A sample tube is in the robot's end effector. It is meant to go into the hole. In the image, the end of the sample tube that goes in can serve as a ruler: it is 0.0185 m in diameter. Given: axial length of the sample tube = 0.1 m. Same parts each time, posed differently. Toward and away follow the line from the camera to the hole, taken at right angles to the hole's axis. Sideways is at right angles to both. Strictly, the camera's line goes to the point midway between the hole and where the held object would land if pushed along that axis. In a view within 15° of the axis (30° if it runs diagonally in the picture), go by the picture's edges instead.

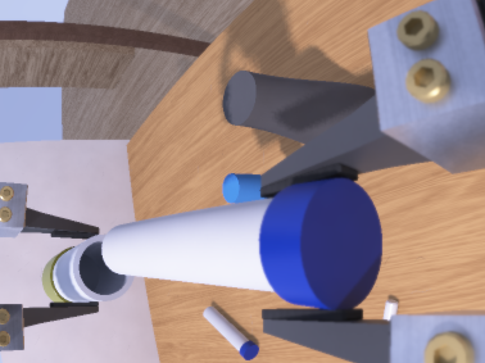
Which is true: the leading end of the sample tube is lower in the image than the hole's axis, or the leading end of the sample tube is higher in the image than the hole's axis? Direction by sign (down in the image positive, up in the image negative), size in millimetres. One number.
-4.3
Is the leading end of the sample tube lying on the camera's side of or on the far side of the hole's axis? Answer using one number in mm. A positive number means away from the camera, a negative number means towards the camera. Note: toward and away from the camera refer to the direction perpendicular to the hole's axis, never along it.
3.7
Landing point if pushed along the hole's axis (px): [109, 254]

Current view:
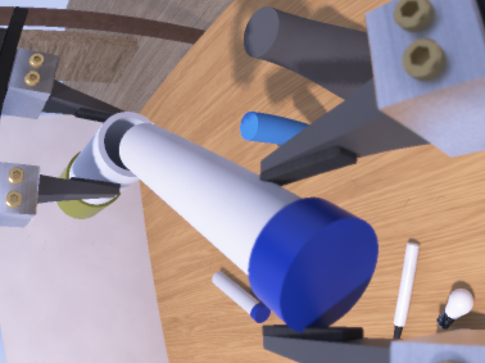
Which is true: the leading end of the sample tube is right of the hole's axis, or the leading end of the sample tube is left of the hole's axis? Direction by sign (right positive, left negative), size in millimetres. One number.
1.6
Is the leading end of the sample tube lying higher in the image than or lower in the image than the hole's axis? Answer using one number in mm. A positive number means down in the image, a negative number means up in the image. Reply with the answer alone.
4.3
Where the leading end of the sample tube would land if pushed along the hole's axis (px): [134, 154]

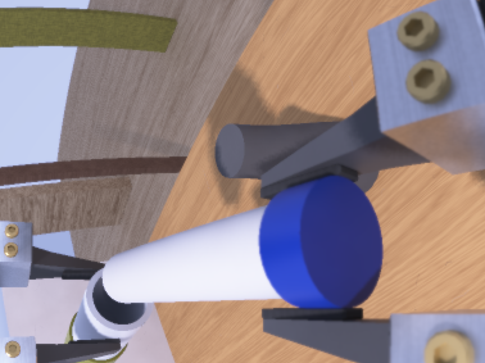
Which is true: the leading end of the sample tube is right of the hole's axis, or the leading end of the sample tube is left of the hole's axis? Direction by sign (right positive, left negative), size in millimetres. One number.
-1.0
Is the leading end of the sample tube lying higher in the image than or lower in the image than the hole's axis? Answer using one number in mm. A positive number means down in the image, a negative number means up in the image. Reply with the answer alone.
-4.2
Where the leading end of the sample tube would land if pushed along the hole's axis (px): [119, 286]

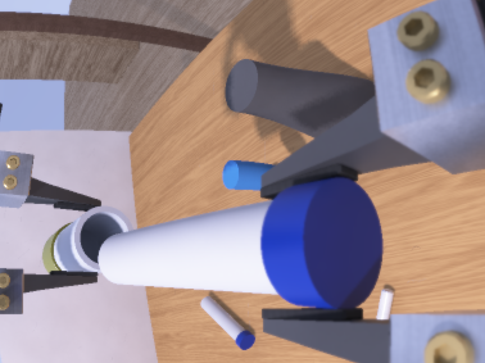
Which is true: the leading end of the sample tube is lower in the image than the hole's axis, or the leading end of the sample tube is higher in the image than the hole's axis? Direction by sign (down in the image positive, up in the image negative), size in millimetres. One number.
9.8
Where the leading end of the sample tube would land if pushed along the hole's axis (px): [104, 263]

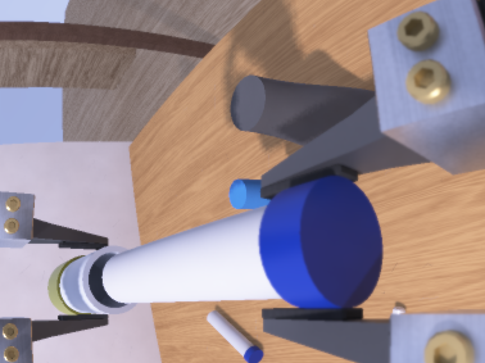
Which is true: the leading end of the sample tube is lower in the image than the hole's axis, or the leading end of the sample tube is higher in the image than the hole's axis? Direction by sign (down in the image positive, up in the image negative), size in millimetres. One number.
0.0
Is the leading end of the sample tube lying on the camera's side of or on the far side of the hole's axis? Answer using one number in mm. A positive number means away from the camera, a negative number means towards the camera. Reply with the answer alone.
0.0
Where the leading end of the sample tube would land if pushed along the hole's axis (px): [115, 279]

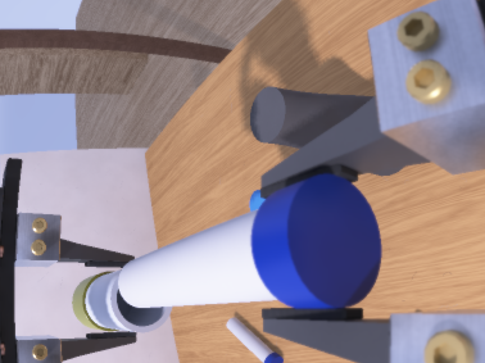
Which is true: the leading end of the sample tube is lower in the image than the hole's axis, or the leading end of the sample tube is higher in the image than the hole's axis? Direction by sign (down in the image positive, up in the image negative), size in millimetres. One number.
-5.9
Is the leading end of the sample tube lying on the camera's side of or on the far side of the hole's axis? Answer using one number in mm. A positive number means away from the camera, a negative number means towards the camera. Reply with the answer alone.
-3.2
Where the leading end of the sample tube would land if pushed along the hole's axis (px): [133, 284]
